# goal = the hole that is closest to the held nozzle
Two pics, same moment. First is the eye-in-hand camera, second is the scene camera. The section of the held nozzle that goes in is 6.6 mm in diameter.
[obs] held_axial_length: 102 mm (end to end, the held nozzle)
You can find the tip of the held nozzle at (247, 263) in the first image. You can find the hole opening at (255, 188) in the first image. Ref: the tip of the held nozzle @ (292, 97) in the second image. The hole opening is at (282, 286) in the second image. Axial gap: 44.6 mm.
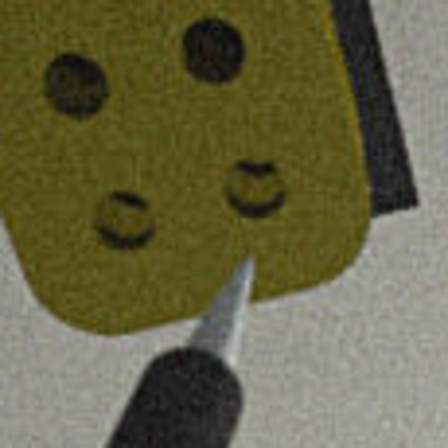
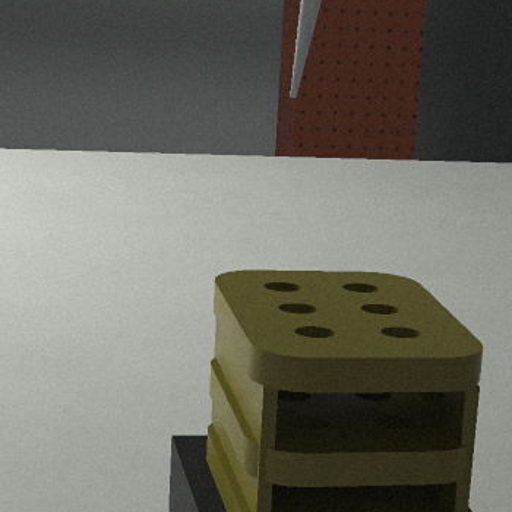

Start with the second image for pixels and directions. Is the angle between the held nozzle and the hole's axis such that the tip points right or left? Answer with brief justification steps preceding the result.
Tip at (292, 97)
20 mm back along its center line: (309, 7)
If it were straight, that would be at (298, 6)
The difference has a component of 11.6 px right
At about 4.59 px/mm, that's 11.6 / 4.59 = 2.5 mm
Its tail end leans asin(2.5 / 20) = 7° that way, so its tip points left
Answer: Left
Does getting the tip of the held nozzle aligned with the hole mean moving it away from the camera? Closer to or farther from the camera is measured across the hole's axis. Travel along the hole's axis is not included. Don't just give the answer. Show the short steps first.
The second image: tip at (292, 97), hole at (282, 286)
The first image: tip at (247, 263), hole at (255, 188)
Let g be the gap along the axis, d the offset away from the second image's camera, and s the offset to the right in the second image
s ≈ -0.1 mm
In the second image it looks 42.1 mm out along the axis: 0.97 g + 0.25 d = 42.1
In the first image it looks 8.4 mm out along the axis: 0.29 g + 0.95 d + 0.13 s = 8.4
Solving: g = 44.6 mm, d = -4.8 mm
Answer: Yes
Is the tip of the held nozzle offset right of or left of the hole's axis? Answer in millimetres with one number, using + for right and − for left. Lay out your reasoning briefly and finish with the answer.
Tip at (292, 97), hole at (282, 286)
Gap along the axis ≈ 44.6 mm
Pushed straight in, it lands at (281, 291)
Its miss has a component of 0.4 px left
Scale that way ≈ 4.33 px/mm
Offset = 0.4 / 4.33 = 0.1 mm
Answer: -0.1
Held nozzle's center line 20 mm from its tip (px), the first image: (220, 327)
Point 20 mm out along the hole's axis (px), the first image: (253, 234)
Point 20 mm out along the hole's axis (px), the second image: (287, 202)
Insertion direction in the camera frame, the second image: [-0.08, 0.95, 0.29]
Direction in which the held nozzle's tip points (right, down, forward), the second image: [-0.21, 0.94, 0.28]
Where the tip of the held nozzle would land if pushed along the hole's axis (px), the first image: (252, 155)
